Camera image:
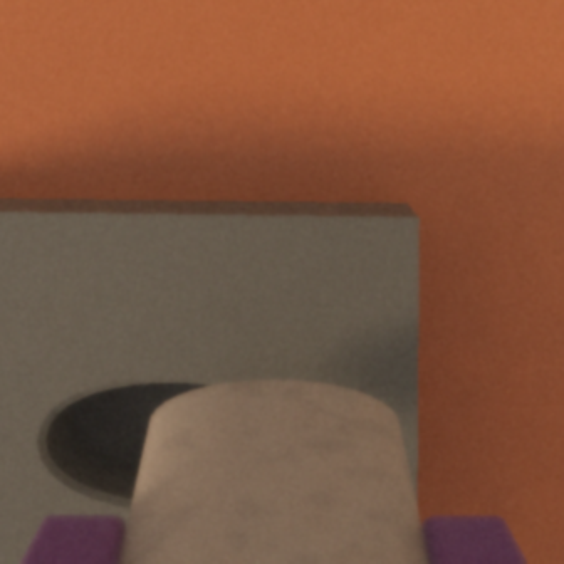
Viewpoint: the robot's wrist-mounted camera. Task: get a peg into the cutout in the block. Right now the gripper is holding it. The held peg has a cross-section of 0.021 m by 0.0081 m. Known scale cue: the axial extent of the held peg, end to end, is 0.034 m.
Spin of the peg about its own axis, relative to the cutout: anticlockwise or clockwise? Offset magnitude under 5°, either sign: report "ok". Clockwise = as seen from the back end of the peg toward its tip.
ok

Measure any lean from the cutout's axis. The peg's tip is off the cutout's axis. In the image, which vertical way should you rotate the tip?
Down

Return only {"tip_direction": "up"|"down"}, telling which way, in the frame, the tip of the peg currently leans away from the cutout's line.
{"tip_direction": "up"}

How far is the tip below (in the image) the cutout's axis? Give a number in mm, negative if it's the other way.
-3.9

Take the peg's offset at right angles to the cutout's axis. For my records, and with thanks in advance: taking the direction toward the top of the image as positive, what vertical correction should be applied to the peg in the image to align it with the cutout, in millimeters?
-3.9 mm

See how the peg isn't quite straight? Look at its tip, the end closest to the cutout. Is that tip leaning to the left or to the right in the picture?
Left

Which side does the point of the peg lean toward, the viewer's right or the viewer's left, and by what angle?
The viewer's left, 3°

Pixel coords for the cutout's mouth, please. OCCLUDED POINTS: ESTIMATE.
(173, 444)

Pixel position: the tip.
(274, 425)

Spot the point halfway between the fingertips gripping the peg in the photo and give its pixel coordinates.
(274, 556)

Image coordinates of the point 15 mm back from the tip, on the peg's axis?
(274, 516)

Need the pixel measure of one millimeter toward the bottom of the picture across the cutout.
11.0

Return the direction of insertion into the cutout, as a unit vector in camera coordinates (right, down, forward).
[0.05, 0.01, 1.00]

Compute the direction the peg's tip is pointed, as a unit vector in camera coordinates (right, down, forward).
[0.00, -0.20, 0.98]

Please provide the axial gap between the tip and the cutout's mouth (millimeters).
8.8 mm

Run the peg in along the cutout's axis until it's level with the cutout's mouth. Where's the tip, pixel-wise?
(279, 402)
